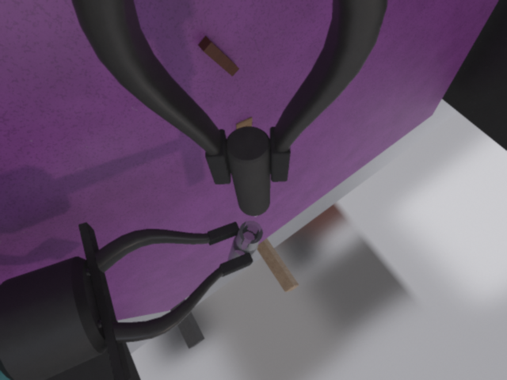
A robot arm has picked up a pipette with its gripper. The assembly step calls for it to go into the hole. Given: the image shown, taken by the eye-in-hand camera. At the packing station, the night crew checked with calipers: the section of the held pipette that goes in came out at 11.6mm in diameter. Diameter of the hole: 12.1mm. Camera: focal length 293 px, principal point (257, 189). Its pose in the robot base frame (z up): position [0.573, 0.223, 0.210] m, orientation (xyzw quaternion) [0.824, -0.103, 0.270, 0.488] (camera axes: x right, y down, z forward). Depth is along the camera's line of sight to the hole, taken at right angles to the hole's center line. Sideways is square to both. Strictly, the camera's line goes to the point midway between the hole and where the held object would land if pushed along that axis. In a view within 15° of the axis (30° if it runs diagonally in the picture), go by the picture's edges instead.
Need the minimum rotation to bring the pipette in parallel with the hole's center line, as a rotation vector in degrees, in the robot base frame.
[8, 1, -8]
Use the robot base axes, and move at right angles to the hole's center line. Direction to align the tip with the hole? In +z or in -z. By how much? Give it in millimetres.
+z, 6.0 mm
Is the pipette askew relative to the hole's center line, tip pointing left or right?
right
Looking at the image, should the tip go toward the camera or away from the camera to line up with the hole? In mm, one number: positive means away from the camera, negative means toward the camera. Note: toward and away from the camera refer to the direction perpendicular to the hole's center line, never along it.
-7.7
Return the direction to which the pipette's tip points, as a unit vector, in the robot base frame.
[0.14, -0.99, 0.02]
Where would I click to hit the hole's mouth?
(251, 232)
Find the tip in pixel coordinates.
(255, 214)
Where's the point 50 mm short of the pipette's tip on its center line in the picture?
(251, 180)
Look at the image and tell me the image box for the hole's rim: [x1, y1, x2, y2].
[242, 224, 259, 240]
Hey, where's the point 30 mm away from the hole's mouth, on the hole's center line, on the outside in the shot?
(257, 218)
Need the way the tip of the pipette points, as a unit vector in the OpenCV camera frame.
[0.04, 0.45, 0.89]
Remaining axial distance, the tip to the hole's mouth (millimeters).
15.1 mm
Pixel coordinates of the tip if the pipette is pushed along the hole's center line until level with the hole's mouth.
(252, 221)
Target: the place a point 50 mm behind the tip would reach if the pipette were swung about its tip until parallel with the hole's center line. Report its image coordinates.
(269, 183)
